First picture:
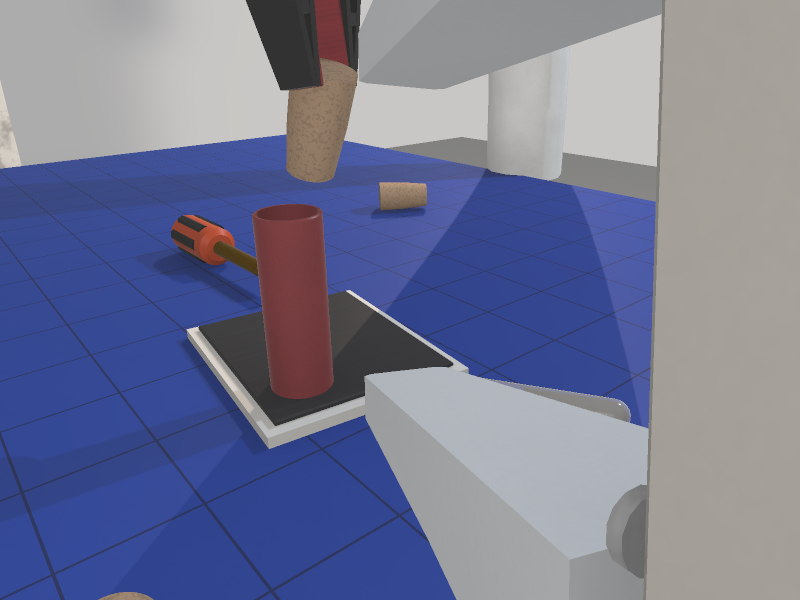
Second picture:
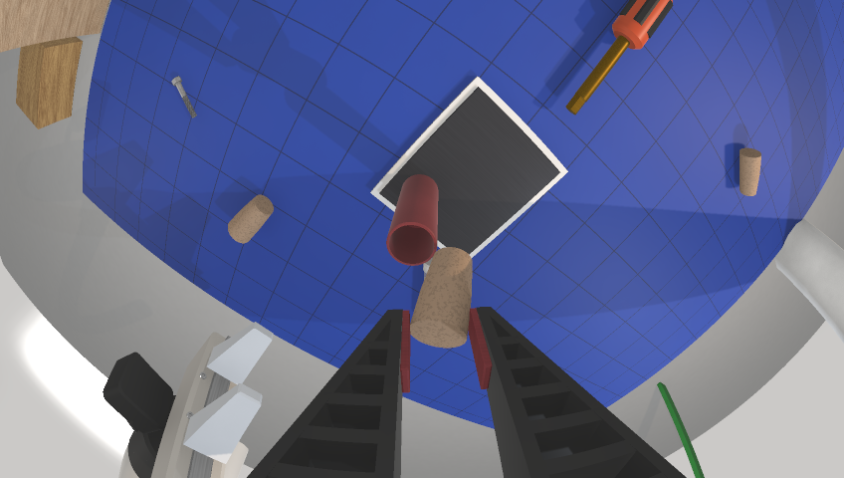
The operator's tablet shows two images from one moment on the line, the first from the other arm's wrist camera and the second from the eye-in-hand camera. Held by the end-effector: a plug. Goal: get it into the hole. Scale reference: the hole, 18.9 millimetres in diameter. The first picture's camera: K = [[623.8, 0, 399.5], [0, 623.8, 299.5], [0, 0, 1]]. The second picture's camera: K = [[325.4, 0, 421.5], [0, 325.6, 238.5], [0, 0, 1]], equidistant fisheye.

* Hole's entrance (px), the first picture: (287, 212)
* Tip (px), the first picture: (310, 170)
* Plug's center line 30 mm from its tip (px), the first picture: (323, 78)
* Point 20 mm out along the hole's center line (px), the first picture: (281, 145)
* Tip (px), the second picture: (452, 260)
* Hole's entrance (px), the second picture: (411, 245)
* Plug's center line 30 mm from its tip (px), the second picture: (439, 327)
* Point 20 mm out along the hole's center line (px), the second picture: (407, 273)
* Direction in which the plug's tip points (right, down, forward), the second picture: [0.21, -0.71, 0.67]
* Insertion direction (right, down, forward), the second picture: [0.05, -0.50, 0.86]
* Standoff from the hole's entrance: 9.4 mm
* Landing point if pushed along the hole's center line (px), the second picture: (452, 248)
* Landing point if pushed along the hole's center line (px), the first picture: (312, 199)

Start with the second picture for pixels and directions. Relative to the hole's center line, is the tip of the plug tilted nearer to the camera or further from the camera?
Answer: Nearer

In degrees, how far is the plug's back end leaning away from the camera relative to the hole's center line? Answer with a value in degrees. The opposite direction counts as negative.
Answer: 17

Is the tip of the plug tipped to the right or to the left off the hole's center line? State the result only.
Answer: Right

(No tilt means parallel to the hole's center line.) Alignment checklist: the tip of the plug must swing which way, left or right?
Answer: left
